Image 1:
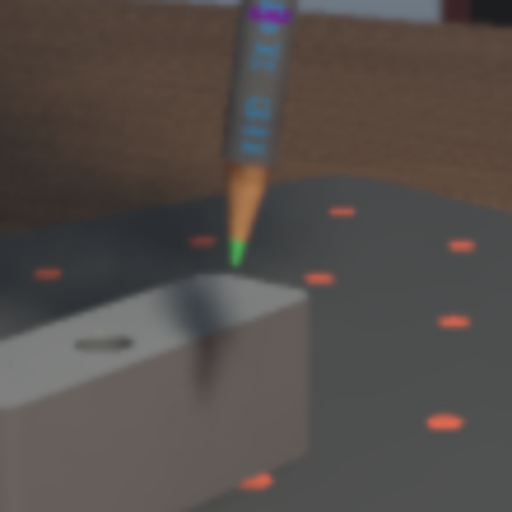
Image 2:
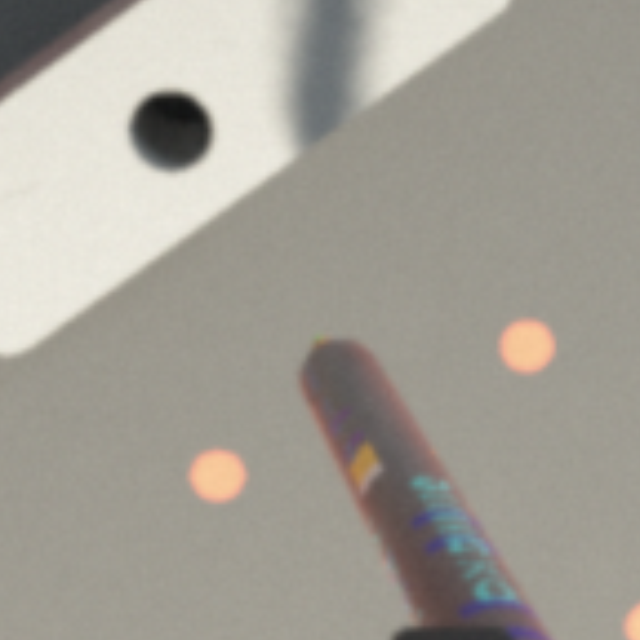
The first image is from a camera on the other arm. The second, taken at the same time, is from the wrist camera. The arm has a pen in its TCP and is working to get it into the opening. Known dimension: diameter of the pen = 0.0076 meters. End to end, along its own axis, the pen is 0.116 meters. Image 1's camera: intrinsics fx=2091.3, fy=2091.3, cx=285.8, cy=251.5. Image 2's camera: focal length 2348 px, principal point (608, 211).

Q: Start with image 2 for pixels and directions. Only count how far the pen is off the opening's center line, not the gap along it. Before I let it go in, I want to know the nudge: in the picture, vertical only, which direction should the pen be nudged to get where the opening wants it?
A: Up
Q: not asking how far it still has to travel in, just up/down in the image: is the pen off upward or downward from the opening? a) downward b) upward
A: a
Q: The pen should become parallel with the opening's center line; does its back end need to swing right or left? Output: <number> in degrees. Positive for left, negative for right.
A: 9
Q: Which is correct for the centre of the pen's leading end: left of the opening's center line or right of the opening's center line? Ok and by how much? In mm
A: 15 mm right
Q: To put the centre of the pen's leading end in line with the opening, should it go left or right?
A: Left
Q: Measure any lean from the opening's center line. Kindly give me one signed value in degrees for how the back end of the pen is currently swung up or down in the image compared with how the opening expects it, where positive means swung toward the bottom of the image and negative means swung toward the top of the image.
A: -2°
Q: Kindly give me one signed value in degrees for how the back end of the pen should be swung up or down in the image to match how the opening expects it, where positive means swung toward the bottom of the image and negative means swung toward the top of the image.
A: +2°
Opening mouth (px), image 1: (103, 342)
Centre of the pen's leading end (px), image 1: (234, 265)
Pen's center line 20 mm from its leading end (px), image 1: (254, 117)
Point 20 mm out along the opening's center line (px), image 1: (98, 205)
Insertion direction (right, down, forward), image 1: [0.01, 0.97, 0.26]
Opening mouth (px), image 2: (170, 130)
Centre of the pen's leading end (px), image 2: (318, 339)
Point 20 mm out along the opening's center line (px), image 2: (153, 176)
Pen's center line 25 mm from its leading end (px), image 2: (359, 411)
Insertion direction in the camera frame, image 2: [-0.10, -0.25, 0.96]
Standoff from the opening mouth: 15 mm
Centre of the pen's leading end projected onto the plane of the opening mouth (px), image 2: (321, 296)
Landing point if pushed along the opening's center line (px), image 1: (236, 370)
